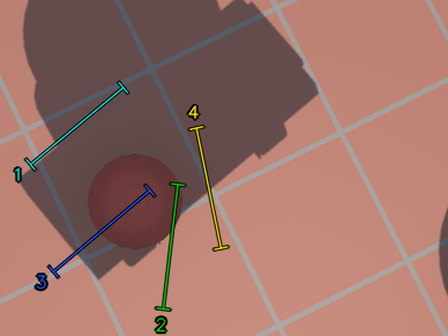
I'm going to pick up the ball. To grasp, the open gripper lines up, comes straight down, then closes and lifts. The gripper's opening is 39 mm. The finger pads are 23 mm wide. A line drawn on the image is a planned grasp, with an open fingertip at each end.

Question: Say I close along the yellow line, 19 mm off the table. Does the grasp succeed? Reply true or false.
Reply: false
